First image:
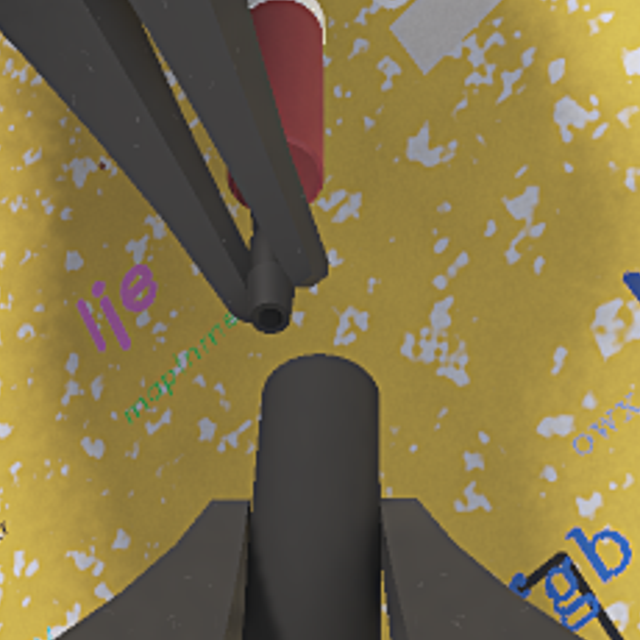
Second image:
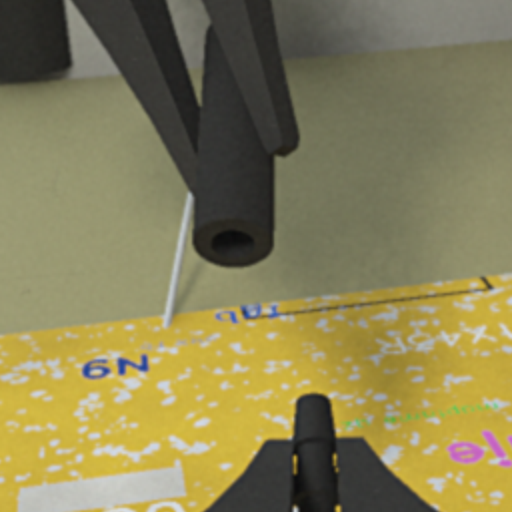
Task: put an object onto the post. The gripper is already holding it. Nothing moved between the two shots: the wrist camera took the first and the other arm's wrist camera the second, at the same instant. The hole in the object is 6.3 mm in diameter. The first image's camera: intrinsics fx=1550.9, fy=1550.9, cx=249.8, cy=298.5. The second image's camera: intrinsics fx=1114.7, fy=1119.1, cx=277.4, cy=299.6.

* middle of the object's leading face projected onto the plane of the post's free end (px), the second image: [229, 390]

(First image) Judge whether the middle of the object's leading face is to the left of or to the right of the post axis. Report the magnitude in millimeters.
right, 5 mm

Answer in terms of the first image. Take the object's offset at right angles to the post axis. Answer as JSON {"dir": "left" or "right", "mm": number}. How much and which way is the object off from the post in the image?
{"dir": "right", "mm": 5}
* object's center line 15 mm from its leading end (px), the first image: [316, 506]
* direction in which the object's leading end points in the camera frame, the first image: [0.06, -0.60, 0.80]
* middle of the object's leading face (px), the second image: [233, 244]

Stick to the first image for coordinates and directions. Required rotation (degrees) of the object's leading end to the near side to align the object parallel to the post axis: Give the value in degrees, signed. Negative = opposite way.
1
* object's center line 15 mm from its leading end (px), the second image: [236, 164]

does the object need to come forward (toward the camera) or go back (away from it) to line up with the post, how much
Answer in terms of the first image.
back, 10 mm
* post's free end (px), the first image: [270, 318]
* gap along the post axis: 24 mm
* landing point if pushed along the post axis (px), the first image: [320, 251]
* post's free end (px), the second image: [313, 402]
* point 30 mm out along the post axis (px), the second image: [307, 226]
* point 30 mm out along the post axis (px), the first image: [263, 508]
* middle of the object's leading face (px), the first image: [320, 397]

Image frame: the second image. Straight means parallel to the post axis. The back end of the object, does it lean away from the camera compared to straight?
No

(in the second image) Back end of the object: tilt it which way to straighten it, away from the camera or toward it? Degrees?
Away from the camera, 2°
